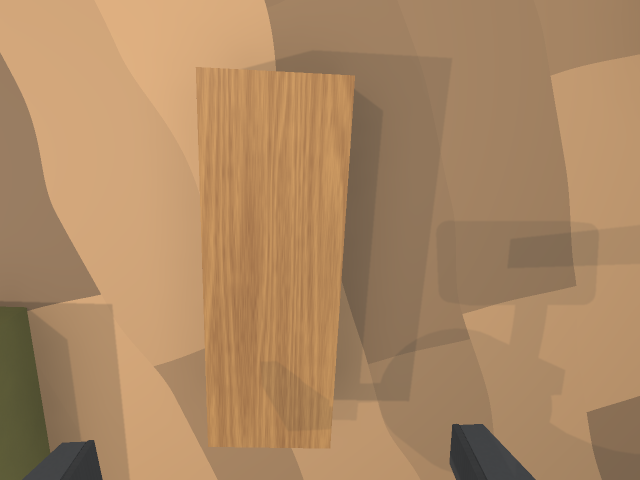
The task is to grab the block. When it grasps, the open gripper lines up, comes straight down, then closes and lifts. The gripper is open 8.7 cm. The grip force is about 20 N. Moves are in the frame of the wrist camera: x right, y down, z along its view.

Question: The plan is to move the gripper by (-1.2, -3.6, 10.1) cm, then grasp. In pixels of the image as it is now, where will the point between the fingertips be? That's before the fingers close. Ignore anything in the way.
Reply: (273, 273)

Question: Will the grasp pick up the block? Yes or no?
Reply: Yes

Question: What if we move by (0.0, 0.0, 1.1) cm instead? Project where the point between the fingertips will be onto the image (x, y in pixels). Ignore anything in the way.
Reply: (279, 431)

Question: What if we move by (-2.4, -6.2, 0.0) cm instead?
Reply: (180, 200)
